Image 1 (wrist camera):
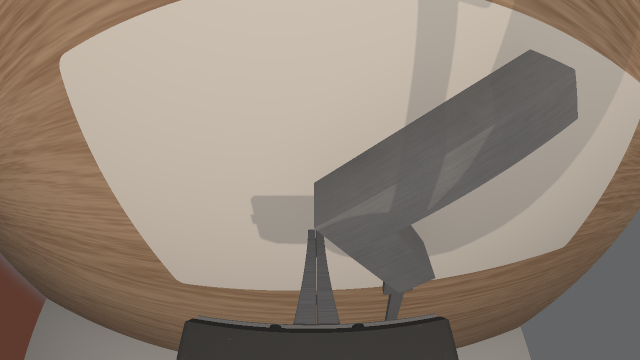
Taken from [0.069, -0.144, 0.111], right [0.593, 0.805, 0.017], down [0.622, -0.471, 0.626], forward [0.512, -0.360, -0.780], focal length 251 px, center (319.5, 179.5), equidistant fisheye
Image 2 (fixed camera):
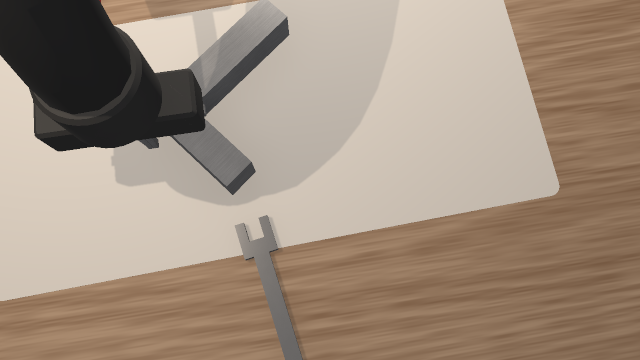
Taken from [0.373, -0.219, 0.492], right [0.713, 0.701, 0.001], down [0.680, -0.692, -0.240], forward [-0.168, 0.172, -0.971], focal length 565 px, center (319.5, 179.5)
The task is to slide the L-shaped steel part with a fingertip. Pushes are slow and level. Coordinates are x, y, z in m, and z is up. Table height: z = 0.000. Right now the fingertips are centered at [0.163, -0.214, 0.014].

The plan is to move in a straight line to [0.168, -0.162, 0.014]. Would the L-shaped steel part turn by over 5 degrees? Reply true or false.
false

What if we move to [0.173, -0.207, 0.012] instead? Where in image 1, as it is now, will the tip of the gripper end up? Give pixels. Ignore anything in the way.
[334, 232]
